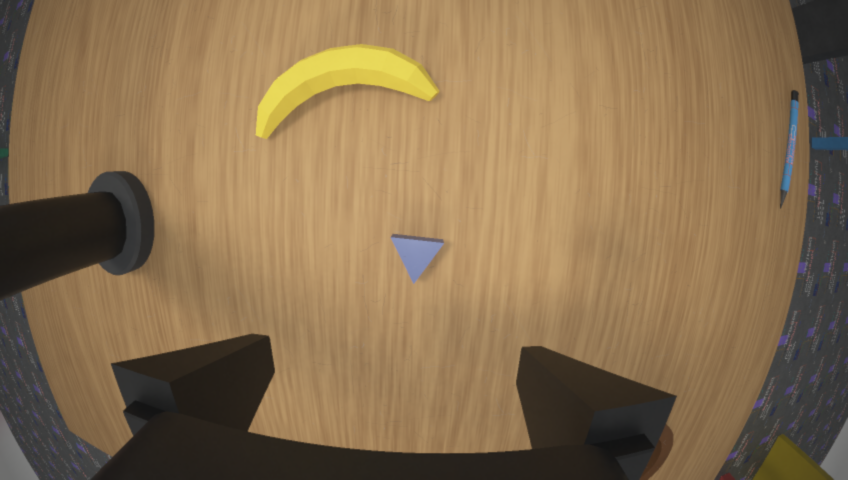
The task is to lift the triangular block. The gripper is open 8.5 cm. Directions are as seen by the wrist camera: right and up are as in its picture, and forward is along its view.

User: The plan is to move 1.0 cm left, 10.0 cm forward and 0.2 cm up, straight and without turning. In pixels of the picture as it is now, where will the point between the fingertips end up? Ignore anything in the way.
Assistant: [391, 303]

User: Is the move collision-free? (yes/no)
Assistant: yes

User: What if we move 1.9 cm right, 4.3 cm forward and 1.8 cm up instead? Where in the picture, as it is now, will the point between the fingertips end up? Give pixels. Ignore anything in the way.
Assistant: [441, 291]
